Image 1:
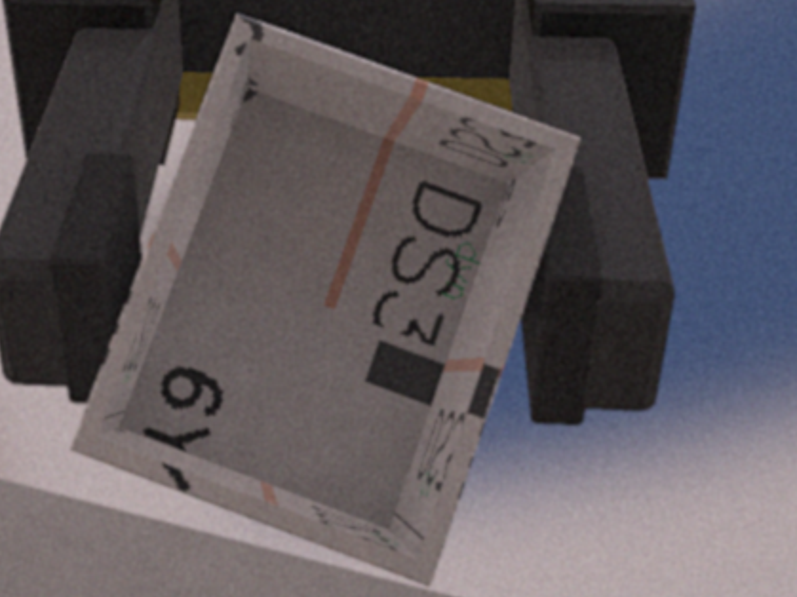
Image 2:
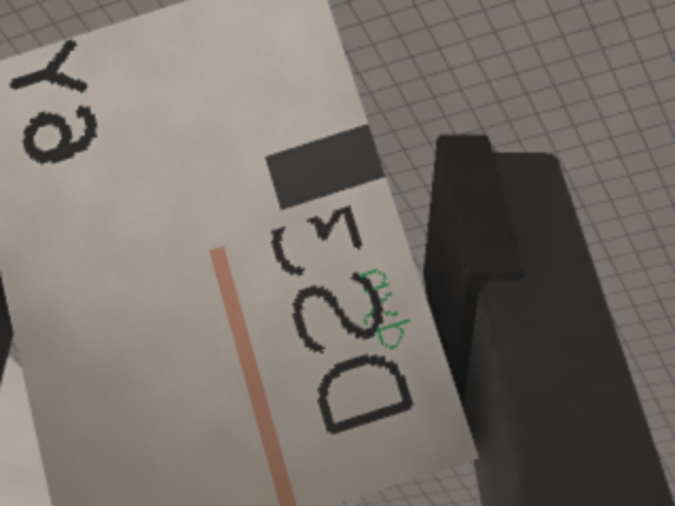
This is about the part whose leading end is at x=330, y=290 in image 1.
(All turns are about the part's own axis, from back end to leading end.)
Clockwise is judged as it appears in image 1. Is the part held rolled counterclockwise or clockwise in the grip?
Clockwise
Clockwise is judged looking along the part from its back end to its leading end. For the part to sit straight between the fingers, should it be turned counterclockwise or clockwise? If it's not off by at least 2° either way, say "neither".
Clockwise
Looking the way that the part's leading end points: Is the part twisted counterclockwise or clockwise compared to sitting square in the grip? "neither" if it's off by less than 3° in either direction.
Counterclockwise
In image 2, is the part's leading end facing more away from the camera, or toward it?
Away
